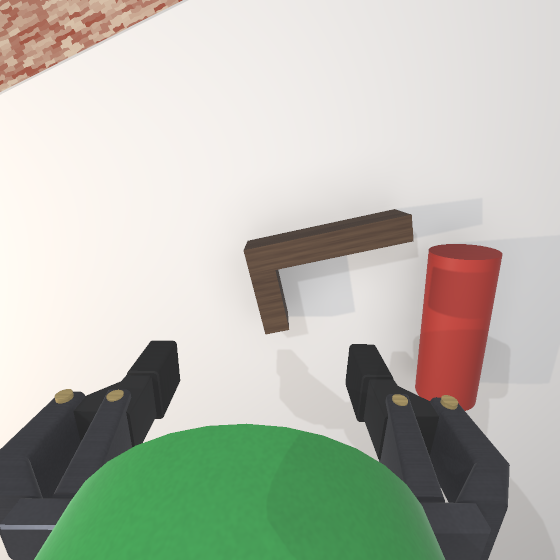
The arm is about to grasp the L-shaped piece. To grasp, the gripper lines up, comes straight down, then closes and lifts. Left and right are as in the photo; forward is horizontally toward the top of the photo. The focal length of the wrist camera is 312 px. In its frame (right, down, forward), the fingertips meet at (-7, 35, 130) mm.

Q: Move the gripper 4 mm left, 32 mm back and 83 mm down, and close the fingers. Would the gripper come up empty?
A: Yes.

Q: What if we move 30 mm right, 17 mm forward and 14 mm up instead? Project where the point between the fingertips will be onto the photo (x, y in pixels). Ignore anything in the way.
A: (344, 344)

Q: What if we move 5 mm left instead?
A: (251, 363)

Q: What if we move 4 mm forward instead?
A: (263, 354)

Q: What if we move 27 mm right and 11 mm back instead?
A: (326, 384)

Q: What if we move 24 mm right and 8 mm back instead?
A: (320, 379)

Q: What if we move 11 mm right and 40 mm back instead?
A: (288, 438)

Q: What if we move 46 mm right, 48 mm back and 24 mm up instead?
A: (379, 501)

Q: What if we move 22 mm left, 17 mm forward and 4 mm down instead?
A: (209, 322)
